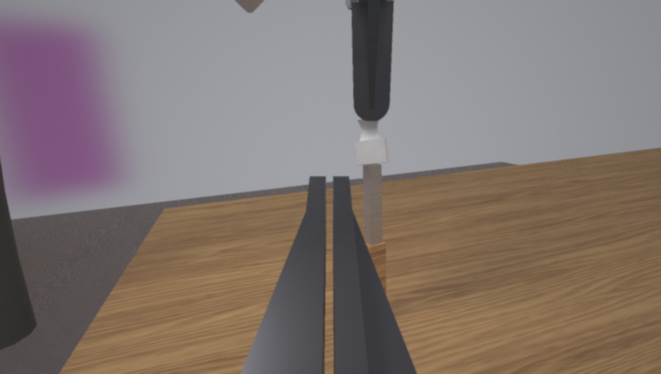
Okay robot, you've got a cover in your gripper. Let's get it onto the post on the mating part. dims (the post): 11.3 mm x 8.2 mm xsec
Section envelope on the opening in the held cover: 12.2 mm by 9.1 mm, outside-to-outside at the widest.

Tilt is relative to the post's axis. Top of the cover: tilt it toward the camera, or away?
Toward
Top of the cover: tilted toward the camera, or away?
Away
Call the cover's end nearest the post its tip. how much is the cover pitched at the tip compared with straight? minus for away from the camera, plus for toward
+6°
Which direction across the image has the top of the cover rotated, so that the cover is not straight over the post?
Left
